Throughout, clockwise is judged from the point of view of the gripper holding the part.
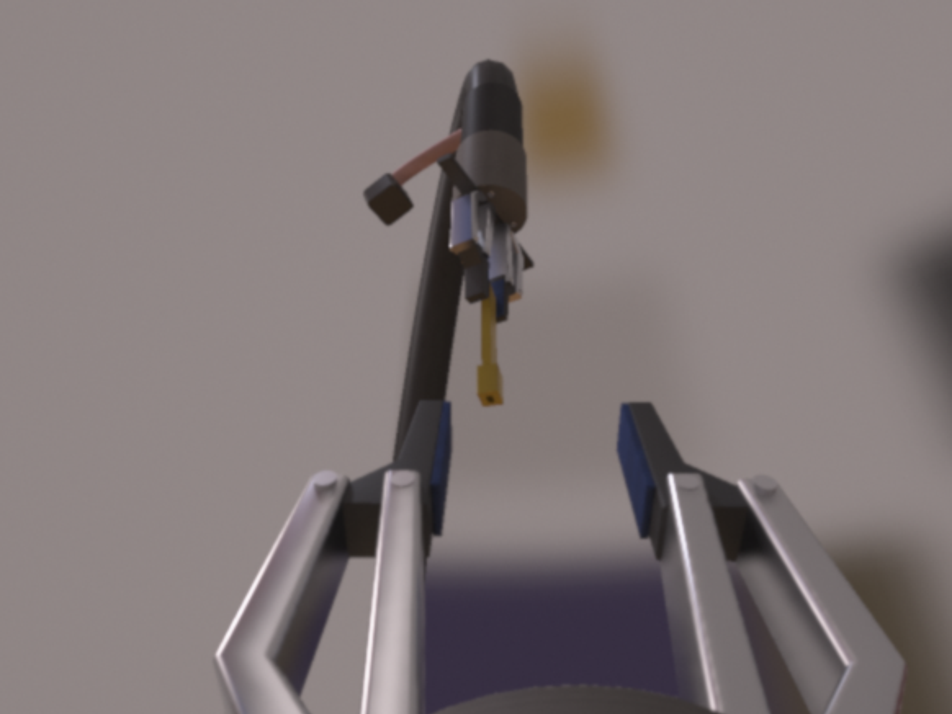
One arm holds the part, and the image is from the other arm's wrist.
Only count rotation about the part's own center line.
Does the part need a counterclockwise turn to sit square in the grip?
no
